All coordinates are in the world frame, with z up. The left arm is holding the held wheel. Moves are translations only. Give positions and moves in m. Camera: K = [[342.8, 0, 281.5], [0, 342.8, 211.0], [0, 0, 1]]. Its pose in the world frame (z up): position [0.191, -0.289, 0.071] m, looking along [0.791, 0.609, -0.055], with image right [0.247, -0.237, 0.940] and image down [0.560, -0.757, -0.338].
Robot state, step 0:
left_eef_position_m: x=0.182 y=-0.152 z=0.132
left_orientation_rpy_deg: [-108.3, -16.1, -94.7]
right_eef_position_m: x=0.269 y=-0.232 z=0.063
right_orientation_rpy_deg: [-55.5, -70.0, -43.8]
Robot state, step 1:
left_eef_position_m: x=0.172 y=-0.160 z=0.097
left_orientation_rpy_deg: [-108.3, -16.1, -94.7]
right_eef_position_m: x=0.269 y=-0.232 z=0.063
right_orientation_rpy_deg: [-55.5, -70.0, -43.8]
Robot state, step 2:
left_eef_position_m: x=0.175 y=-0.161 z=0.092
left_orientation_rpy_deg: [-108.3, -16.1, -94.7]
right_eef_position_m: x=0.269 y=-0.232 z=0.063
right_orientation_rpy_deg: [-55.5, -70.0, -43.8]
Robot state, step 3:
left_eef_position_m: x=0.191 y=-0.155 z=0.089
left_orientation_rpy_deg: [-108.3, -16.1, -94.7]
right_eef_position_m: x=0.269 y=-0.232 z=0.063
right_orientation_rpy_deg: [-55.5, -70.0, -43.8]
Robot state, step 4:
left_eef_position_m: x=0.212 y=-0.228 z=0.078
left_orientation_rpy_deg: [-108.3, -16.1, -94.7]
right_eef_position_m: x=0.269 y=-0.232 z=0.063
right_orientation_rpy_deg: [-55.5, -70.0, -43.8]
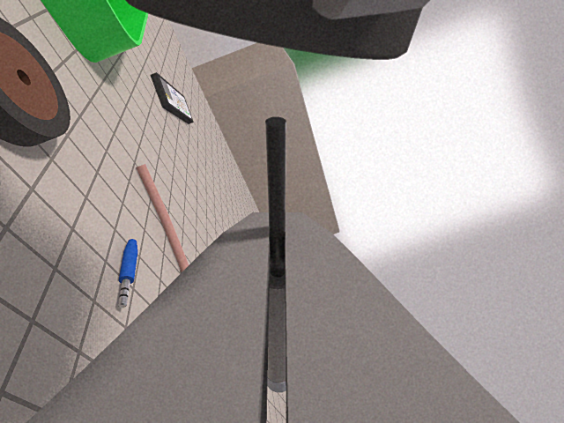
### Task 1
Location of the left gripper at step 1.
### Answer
x=0.172 y=-0.160 z=0.097
